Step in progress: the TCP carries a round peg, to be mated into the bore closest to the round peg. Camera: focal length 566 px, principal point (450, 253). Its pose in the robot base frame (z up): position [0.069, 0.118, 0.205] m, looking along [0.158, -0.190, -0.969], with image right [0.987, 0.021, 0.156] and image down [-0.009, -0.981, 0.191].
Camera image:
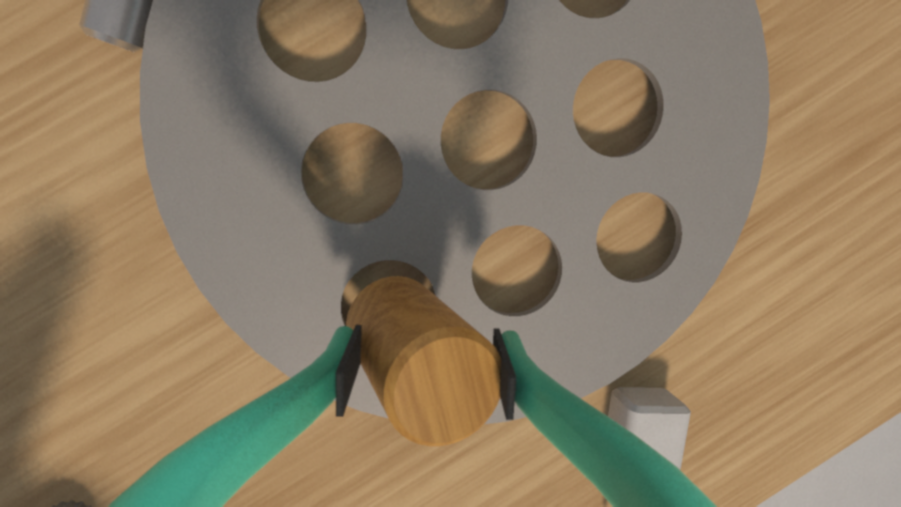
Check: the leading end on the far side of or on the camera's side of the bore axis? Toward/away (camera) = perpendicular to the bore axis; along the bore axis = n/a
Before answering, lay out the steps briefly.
Leading end at (392, 320), bore at (389, 306)
Gap along the axis ≈ 7.2 mm
Pushed straight in, it lands at (391, 314)
Its miss has a component of 7.5 px away from the camera
Scale that way ≈ 2.73 px/mm
Offset = 7.5 / 2.73 = 2.7 mm
Answer: Far side
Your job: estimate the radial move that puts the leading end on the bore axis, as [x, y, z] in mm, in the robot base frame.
[-0.6, 2.7, 0.0]
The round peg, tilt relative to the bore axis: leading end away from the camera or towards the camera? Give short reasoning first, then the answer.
Leading end at (392, 320)
50 mm back along its center line: (439, 379)
If it were straight, that would be at (403, 380)
The difference has a component of 7.6 px away from the camera
At about 3.64 px/mm, that's 7.6 / 3.64 = 2.1 mm
Its tail end leans asin(2.1 / 50) = 2° that way, so its leading end points towards the camera
Answer: Towards
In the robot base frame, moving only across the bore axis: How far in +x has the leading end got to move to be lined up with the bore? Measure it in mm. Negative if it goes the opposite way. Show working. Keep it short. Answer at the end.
Move right ≈ -0.1 mm, along [0.98, 0.17, 0.00]
Move away from the camera ≈ -2.7 mm, along [0.17, -0.98, 0.00]
x: -0.1 × 0.98 + -2.7 × 0.17 = -0.6 mm
Answer: -0.6
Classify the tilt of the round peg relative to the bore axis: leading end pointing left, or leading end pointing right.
Left
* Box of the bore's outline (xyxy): [340, 260, 436, 352]
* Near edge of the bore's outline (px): (380, 260)
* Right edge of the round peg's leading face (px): (430, 310)
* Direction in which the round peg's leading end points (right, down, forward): [-0.34, -0.20, 0.92]
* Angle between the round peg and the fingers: 18°
